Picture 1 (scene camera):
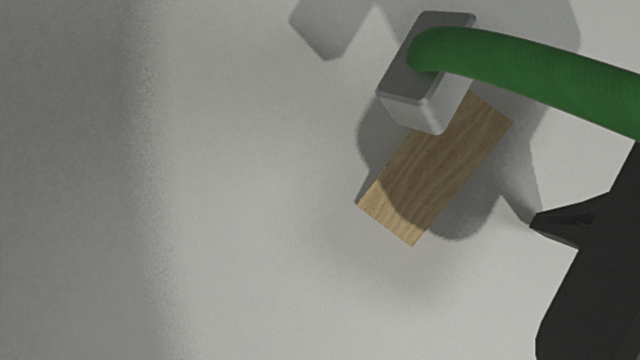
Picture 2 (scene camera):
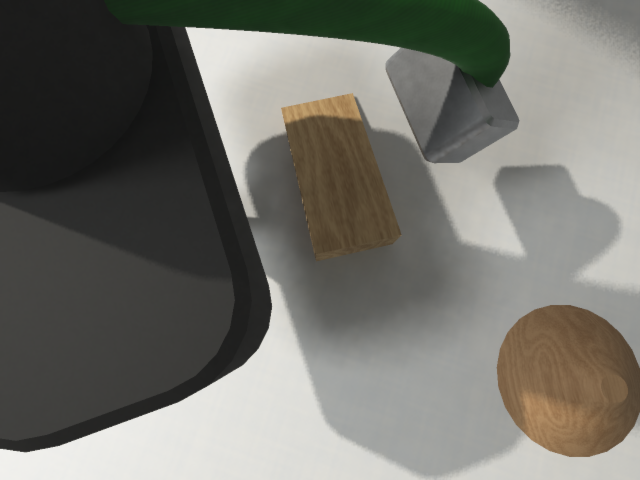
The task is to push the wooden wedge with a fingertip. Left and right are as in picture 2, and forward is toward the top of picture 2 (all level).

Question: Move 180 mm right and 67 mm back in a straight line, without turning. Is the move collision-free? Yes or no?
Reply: No
